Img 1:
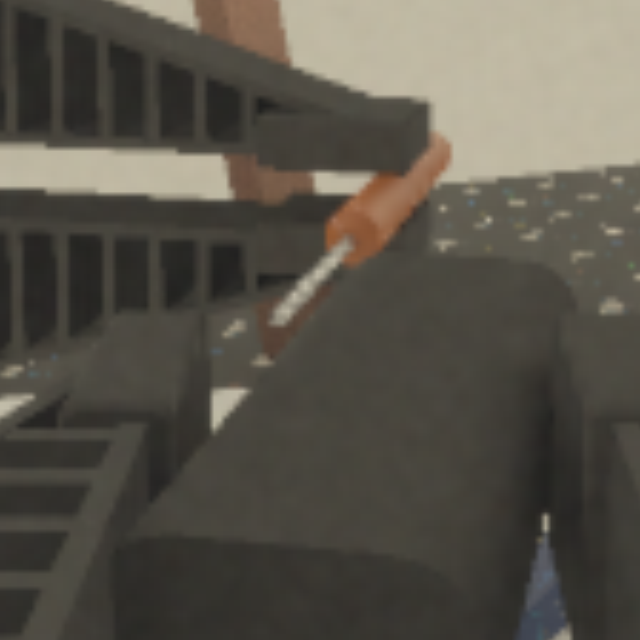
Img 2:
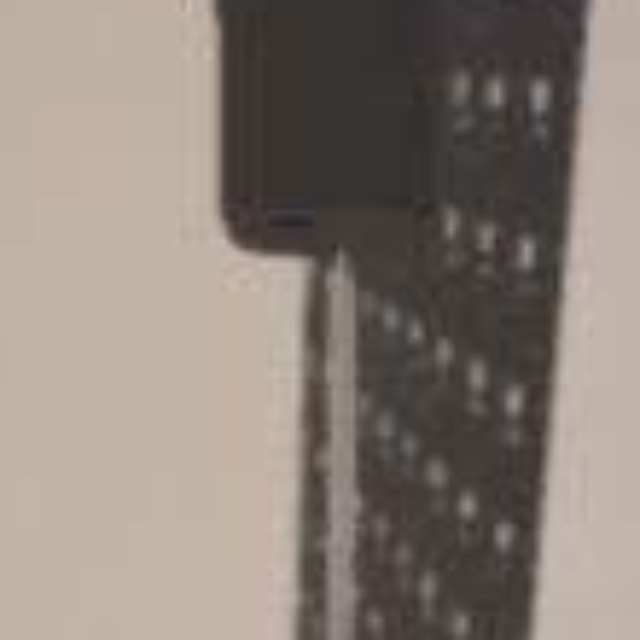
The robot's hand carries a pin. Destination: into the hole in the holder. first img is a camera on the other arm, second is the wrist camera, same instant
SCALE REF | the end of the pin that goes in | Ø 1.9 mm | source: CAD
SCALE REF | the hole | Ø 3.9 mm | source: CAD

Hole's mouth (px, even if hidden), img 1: [412, 308]
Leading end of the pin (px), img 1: [271, 325]
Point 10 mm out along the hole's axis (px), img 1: [429, 280]
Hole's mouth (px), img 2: [290, 223]
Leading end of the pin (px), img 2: [341, 250]
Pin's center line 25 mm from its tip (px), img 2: [341, 593]
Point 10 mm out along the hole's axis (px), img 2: [289, 348]
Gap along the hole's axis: 4.7 mm
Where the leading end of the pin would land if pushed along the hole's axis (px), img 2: [342, 182]
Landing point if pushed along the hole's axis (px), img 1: [258, 339]

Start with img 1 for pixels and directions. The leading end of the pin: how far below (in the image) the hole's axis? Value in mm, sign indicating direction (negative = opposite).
4.2

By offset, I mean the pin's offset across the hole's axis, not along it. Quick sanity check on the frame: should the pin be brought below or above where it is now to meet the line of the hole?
Above

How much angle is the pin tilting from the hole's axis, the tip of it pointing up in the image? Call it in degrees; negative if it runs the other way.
0

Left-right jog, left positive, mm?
-15.8 mm

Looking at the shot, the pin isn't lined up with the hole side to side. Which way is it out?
Left

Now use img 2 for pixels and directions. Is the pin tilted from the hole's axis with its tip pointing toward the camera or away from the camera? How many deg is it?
0 deg
